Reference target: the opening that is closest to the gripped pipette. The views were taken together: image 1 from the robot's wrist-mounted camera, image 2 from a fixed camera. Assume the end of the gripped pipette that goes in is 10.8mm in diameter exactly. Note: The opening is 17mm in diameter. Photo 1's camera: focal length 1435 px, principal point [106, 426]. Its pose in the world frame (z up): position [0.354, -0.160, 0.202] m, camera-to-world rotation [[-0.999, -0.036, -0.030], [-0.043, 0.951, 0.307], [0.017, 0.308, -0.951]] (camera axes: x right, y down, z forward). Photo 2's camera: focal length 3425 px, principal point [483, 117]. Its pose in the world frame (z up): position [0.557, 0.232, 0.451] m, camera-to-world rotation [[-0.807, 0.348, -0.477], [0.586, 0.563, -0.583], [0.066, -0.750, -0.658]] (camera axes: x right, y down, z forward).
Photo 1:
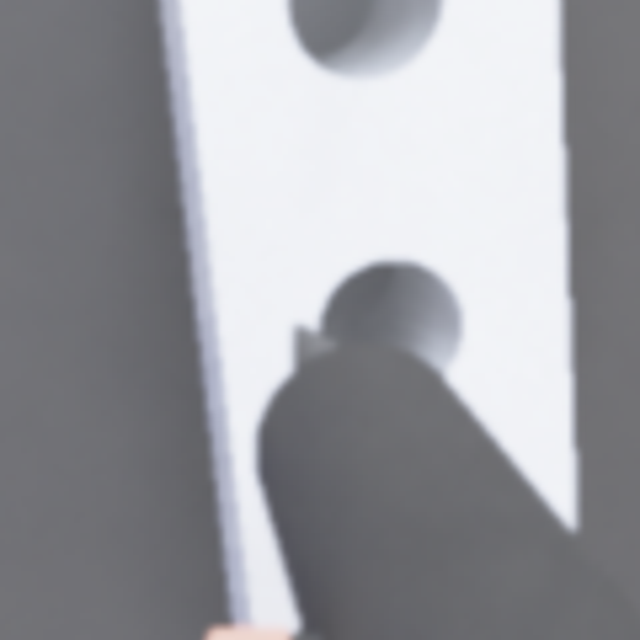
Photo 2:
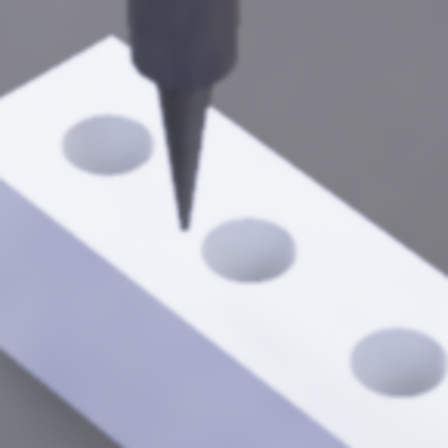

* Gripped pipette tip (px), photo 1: [299, 331]
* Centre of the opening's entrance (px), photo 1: [390, 331]
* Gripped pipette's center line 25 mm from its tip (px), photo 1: [335, 398]
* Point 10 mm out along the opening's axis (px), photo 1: [409, 353]
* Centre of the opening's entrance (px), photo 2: [249, 250]
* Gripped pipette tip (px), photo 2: [184, 229]
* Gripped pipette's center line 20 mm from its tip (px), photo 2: [184, 141]
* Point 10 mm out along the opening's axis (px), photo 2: [250, 207]
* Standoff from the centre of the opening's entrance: 9 mm
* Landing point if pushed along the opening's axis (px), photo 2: [184, 269]
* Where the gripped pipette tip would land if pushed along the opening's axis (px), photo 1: [287, 310]
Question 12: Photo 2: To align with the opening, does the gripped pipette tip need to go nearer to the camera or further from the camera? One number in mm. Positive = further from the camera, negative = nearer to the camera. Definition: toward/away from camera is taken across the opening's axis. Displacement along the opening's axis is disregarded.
5
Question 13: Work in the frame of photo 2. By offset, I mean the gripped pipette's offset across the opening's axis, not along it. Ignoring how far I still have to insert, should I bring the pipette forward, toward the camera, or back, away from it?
I should bring it back.
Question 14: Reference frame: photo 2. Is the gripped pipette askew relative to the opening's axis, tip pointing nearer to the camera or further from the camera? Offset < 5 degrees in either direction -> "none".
none
